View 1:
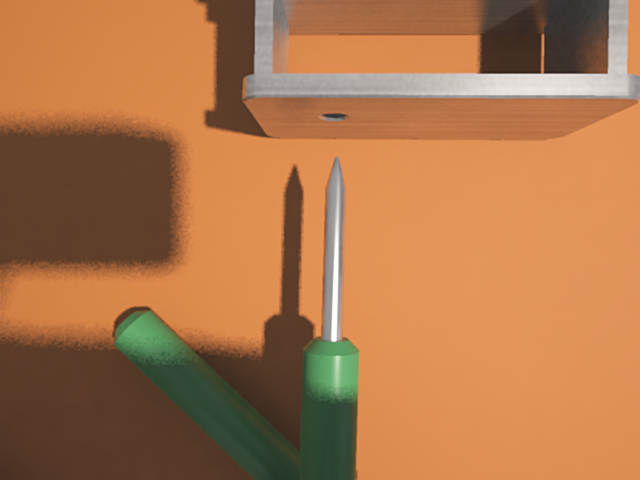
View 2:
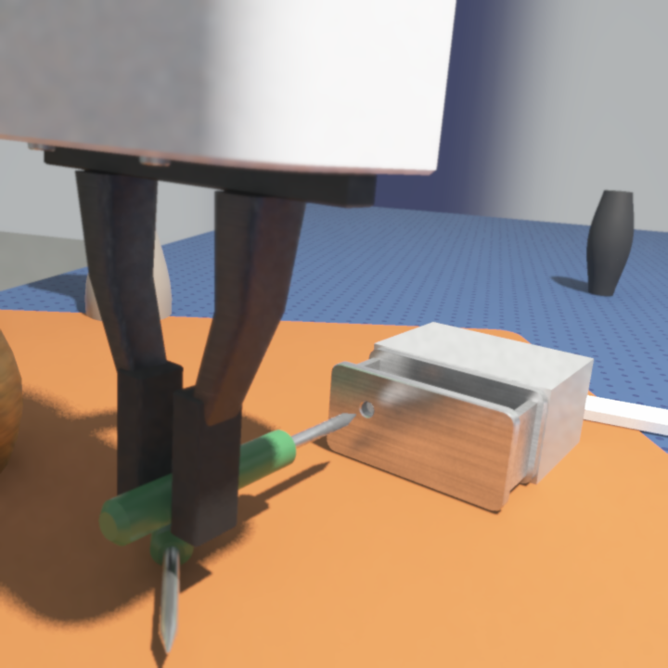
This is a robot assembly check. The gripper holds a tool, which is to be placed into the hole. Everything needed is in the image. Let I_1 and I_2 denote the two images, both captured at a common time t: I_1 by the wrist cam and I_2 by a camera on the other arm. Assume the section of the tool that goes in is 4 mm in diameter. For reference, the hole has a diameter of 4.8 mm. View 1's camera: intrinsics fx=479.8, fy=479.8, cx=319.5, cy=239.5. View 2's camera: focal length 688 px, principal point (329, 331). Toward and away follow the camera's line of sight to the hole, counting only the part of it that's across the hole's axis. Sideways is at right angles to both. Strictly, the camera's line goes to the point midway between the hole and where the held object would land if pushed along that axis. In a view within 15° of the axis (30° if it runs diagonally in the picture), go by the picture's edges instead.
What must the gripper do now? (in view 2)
Move the tool 1 mm farther from the camera. Then push it straight in.
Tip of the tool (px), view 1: (336, 156)
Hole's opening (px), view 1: (334, 117)
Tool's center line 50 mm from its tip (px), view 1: (329, 427)
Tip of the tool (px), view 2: (355, 414)
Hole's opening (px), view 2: (366, 409)
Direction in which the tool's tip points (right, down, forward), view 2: [0.60, -0.16, 0.78]
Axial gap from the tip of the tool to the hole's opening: 7 mm
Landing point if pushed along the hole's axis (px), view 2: (368, 408)
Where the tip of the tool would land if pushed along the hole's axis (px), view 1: (337, 116)

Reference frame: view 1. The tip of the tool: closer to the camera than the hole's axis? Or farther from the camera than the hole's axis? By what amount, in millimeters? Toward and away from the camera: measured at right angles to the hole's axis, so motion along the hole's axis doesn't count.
Closer, 1 mm
